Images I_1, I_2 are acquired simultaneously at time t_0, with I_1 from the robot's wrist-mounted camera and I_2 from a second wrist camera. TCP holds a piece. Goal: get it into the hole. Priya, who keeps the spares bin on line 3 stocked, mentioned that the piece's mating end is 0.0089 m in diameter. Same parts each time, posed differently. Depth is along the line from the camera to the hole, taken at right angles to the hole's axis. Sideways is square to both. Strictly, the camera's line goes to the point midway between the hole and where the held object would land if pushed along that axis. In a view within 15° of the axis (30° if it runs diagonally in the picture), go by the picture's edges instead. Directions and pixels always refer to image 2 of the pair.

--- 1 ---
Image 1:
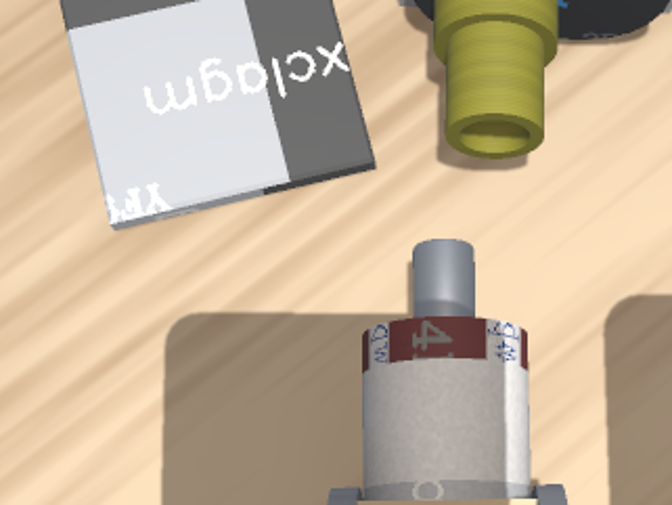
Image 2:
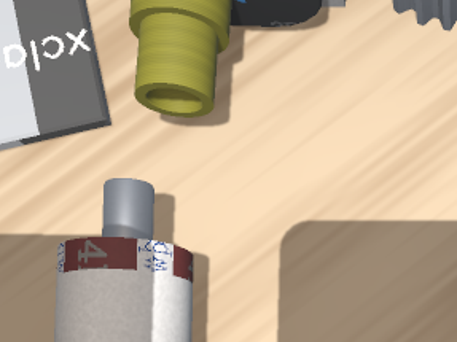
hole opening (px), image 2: [174, 100]

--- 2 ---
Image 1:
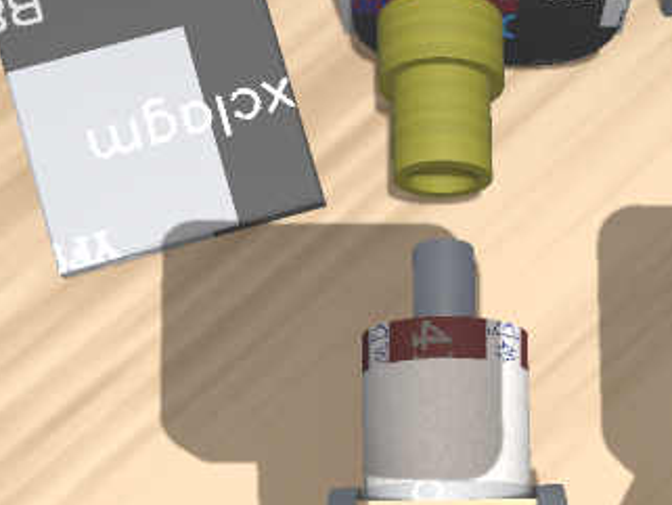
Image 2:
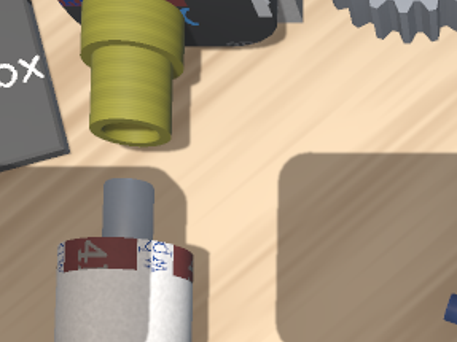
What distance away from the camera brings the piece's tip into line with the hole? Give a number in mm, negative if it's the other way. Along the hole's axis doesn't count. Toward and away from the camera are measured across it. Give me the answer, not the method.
0
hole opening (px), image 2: [130, 133]

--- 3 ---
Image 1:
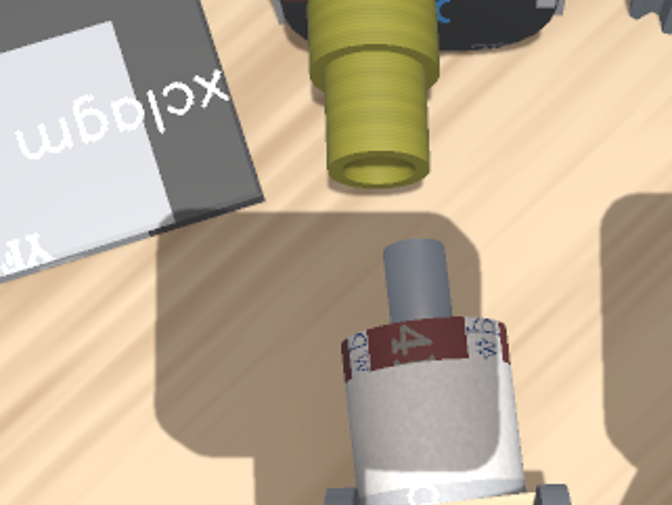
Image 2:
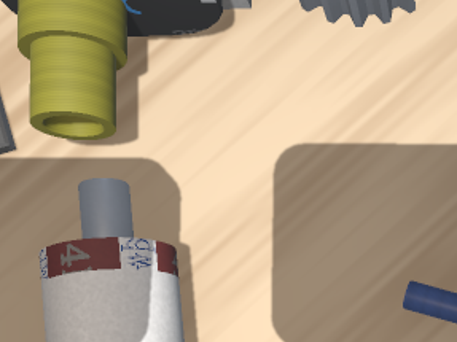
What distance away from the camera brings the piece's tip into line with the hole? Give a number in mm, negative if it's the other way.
-1
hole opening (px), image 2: [73, 126]

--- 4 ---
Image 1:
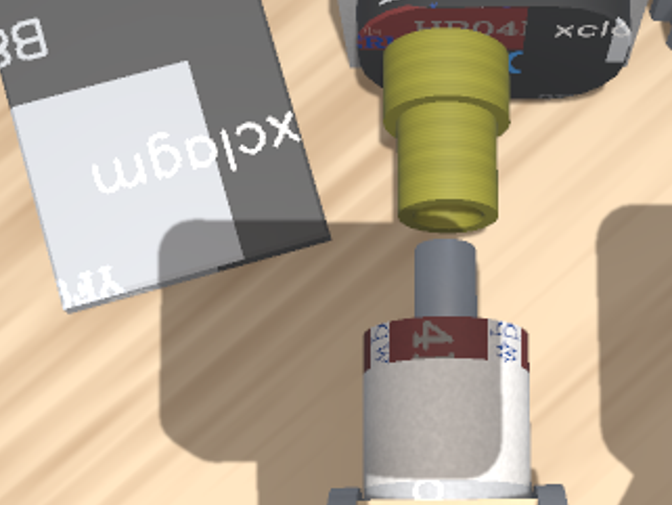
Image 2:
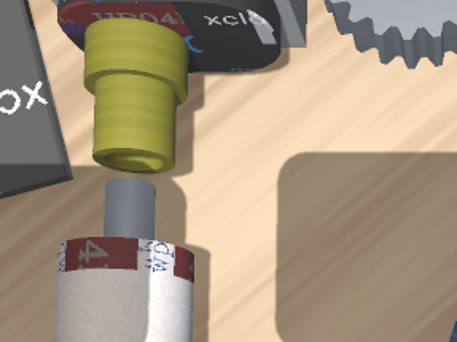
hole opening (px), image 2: [134, 161]

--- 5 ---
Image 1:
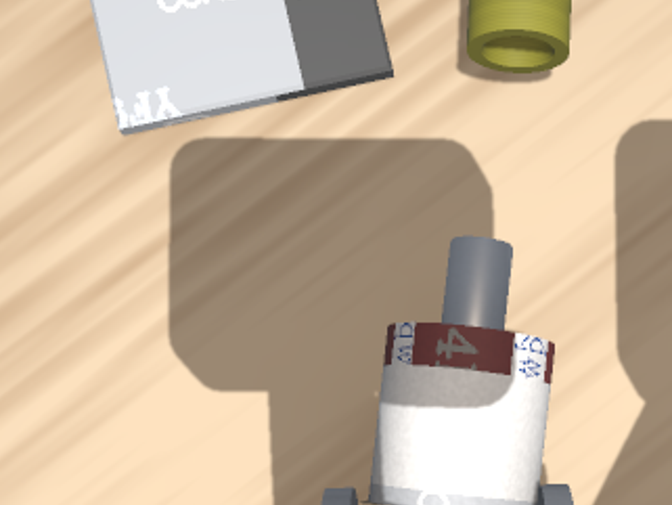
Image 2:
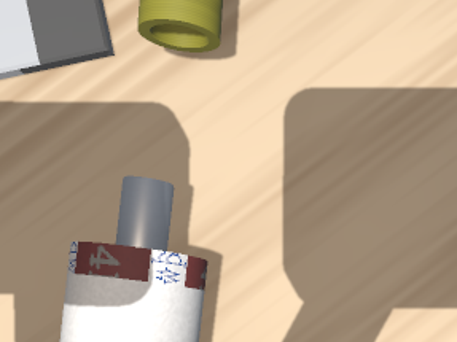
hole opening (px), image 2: [179, 36]
